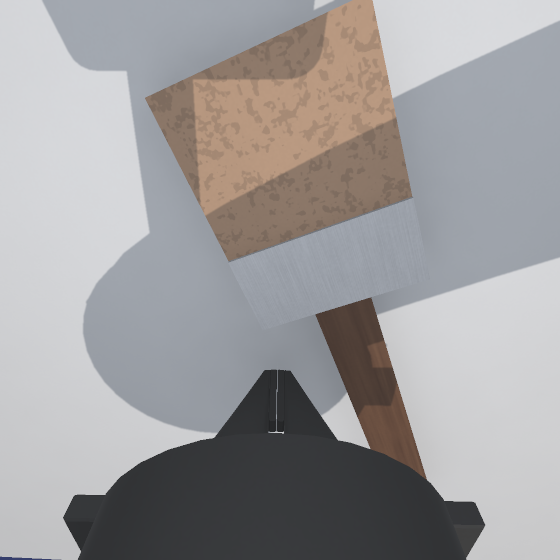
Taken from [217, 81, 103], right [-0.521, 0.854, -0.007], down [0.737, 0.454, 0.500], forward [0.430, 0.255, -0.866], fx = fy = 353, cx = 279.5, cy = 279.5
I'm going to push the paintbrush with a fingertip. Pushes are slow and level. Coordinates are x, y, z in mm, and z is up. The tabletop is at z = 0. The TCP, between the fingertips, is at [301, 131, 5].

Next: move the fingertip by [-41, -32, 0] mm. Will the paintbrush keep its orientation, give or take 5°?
No

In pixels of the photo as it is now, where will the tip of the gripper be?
[257, 251]

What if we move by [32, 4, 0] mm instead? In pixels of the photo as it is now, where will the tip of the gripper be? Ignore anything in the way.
[245, 425]
